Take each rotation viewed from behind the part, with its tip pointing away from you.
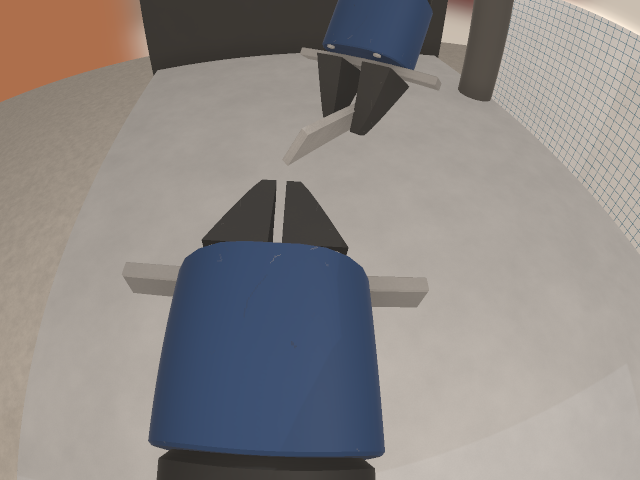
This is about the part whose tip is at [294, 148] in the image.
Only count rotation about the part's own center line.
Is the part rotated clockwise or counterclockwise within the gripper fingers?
counterclockwise
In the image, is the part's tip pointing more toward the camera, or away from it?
toward
